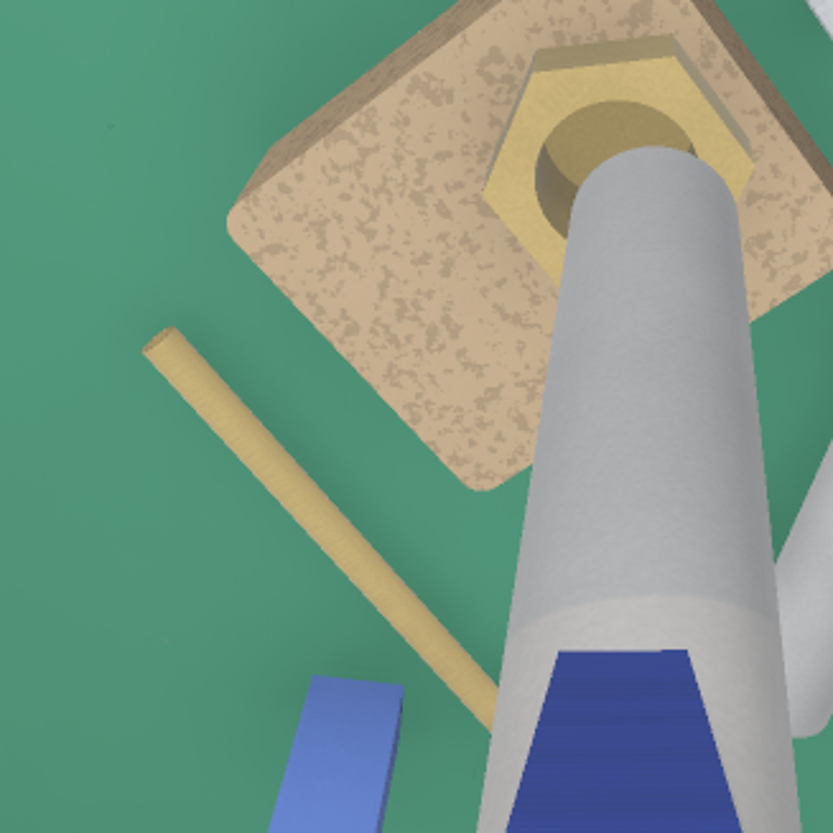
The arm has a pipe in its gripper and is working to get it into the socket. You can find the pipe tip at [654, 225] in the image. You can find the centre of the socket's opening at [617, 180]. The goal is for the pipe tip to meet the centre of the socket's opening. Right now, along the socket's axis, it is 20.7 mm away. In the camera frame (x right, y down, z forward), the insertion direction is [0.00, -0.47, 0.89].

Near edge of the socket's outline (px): [615, 100]
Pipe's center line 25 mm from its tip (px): [652, 304]
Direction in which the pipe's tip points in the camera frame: [0.03, -0.49, 0.87]
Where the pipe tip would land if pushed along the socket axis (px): [651, 175]
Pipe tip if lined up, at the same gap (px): [617, 231]
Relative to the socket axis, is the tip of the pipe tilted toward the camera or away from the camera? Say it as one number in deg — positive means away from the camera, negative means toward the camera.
-1
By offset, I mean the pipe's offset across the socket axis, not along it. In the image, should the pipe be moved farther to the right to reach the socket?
No
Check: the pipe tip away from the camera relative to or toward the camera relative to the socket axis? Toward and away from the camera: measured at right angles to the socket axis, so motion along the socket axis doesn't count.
Toward
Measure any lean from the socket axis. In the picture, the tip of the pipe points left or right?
right
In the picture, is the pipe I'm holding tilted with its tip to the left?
No
